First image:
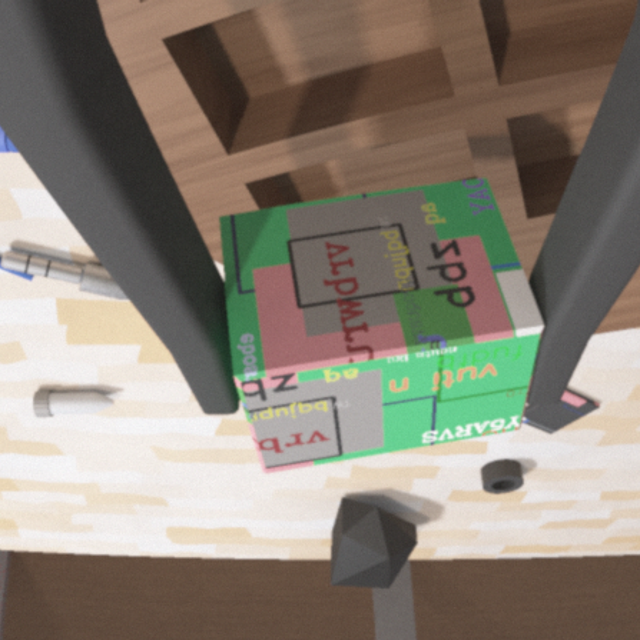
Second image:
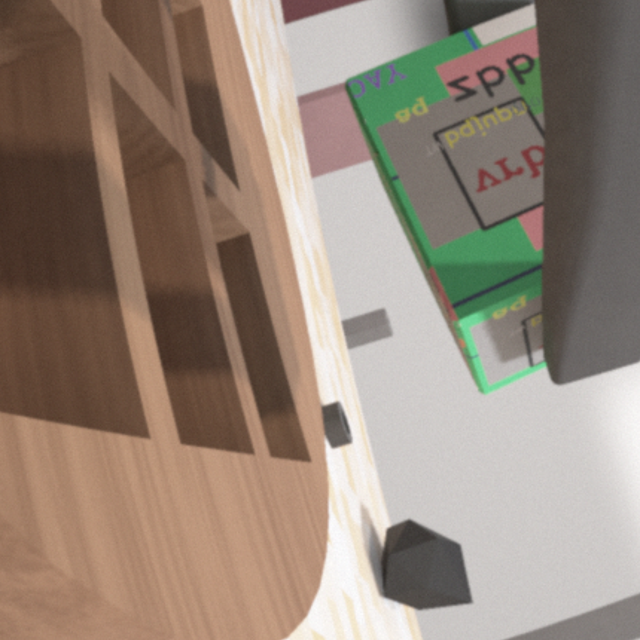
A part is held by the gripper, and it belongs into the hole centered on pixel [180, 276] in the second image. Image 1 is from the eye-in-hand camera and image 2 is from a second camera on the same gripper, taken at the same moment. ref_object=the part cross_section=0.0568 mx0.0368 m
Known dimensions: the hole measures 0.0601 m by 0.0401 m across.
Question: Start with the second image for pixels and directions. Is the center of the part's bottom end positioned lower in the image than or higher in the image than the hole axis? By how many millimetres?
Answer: Lower, 6.3 mm
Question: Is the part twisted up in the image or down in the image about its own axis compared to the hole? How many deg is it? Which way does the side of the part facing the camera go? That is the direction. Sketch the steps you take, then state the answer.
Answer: Across its leading end, its midline runs from (364, 139) to (466, 359)
Matched to the hole, that would run from (358, 122) to (469, 369)
So it's rolled about 15° up in the image
So: Up, 15°
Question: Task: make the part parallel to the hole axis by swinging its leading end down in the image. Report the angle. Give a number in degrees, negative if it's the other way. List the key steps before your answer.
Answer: Leading end at (410, 240)
20 mm back along its center line: (504, 199)
If it were straight, that would be at (508, 210)
The difference has a component of 12.0 px up in the image
At about 5.11 px/mm, that's 12.0 / 5.11 = 2.3 mm
Its tail end leans asin(2.3 / 20) = 7° that way, so its leading end points down in the image
So: -7
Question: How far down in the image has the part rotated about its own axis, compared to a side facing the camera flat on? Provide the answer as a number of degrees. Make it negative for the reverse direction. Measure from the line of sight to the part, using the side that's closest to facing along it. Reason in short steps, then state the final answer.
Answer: Across its leading end, its midline runs from (364, 139) to (466, 359)
Square to the camera, that would run from (354, 111) to (468, 369)
So it's rolled about 31° up in the image
So: -31
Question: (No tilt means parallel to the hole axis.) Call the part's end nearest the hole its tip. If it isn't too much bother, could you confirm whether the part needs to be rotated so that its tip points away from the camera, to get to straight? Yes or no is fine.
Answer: Yes
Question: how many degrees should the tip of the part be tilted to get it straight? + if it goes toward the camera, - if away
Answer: -2°
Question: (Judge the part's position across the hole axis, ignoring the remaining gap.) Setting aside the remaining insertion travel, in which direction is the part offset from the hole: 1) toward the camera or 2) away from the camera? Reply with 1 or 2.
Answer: 2
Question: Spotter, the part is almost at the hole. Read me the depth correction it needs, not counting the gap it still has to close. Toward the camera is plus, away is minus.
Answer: +24.4 mm
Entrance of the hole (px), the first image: (313, 65)
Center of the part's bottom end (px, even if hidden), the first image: (357, 251)
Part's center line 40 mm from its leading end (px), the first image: (391, 397)
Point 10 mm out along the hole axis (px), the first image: (313, 90)
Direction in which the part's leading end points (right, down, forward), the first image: [-0.19, -0.83, 0.53]
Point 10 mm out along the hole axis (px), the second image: (234, 258)
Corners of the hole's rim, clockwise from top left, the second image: (108, 70), (185, 159), (255, 455), (180, 444)
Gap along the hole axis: 39.0 mm
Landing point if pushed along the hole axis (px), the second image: (221, 299)
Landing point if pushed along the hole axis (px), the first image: (350, 137)
